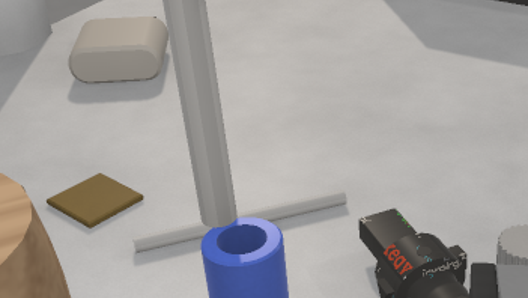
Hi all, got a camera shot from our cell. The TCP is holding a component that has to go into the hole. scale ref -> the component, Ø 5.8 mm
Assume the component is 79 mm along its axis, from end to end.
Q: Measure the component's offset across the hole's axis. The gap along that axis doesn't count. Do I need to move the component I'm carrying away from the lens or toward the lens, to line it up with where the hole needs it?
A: I need to move it toward the lens.
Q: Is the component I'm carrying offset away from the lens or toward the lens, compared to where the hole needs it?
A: It's offset away from the lens.
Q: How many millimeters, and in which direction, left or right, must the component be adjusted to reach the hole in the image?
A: 3.1 mm, right
